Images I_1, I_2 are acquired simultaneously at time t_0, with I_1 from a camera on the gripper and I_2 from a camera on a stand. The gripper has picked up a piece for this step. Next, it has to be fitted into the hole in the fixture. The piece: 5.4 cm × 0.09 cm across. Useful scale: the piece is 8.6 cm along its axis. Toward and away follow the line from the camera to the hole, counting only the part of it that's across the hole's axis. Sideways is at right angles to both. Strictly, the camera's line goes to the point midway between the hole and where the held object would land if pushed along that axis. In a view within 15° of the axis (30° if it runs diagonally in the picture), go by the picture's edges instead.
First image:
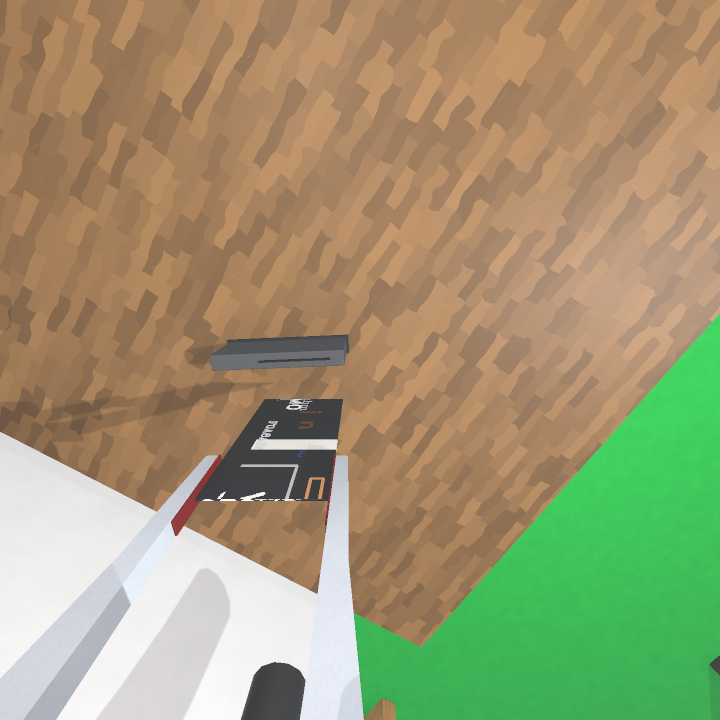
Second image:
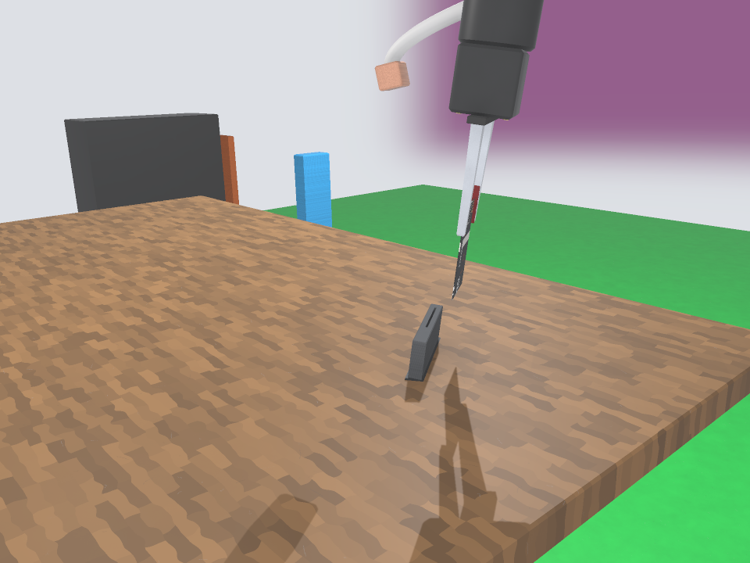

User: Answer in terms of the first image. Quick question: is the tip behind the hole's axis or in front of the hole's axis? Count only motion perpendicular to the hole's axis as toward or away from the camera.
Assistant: behind
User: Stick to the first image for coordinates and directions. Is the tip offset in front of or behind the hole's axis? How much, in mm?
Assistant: behind, 11.2 mm
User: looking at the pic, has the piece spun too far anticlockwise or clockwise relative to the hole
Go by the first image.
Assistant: clockwise
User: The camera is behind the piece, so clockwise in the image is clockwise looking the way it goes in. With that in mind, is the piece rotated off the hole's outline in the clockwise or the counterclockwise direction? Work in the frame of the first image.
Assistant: It's rotated off in the clockwise direction.
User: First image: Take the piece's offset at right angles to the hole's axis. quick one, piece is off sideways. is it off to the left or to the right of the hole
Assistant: to the right
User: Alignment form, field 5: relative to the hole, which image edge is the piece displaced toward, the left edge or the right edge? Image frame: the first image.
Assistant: Right edge
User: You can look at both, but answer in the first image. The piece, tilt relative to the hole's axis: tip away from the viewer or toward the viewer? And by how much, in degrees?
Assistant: 0°
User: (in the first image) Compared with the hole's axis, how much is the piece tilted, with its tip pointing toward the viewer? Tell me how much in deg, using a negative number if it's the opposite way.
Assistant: 0
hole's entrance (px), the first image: [293, 360]
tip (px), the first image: [303, 399]
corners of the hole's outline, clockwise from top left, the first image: [257, 360], [329, 357], [329, 360], [258, 363]
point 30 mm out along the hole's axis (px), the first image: [283, 375]
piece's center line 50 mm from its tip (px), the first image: [285, 444]
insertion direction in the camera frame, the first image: [0.00, -0.32, 0.95]
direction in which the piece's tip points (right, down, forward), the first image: [0.00, -0.32, 0.95]
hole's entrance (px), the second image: [431, 317]
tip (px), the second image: [456, 291]
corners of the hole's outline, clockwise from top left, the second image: [434, 307], [436, 307], [427, 327], [425, 326]
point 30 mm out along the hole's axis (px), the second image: [435, 287]
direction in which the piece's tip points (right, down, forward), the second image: [-0.10, 0.94, 0.32]
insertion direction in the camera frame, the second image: [-0.10, 0.94, 0.32]
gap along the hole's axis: 26.4 mm
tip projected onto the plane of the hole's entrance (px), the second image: [453, 316]
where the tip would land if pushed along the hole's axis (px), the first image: [310, 383]
